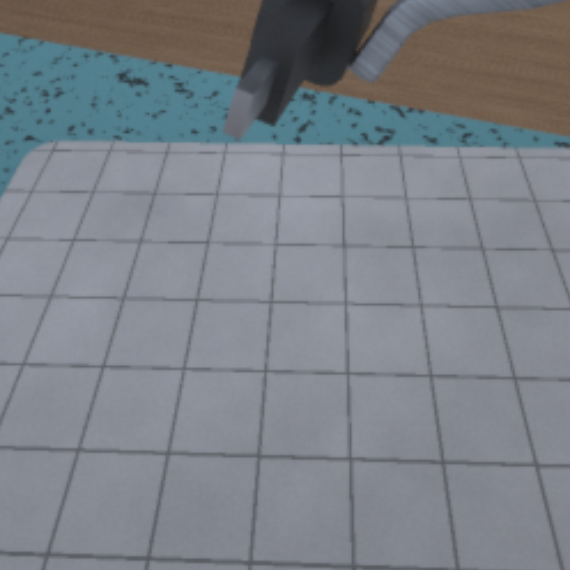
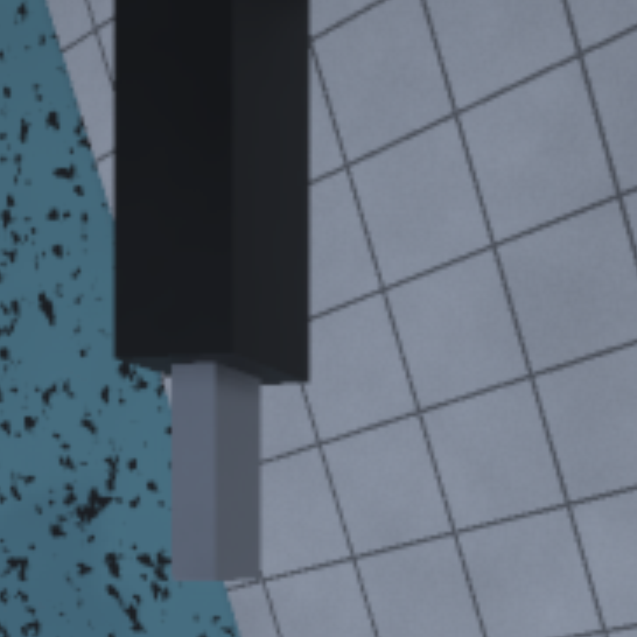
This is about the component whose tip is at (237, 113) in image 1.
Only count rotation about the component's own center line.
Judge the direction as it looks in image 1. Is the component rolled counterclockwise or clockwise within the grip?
counterclockwise
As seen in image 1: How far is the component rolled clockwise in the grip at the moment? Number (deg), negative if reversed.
-17
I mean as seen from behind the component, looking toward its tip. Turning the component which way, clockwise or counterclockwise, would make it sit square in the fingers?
counterclockwise
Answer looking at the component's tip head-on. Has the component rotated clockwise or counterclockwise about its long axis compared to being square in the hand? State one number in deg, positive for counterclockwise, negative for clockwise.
+17
